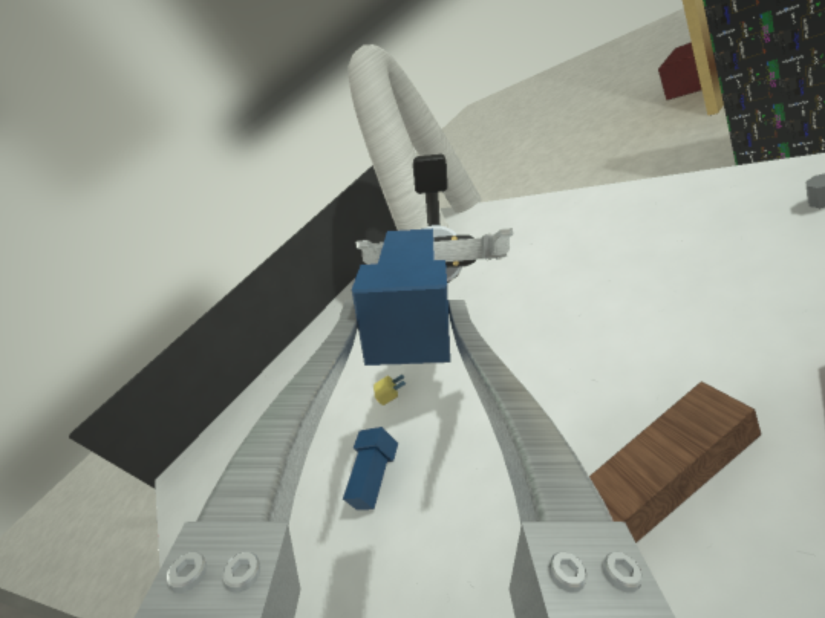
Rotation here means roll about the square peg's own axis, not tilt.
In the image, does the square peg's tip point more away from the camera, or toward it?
away
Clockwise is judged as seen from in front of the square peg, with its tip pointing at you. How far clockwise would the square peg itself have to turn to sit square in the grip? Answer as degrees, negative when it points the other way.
-5
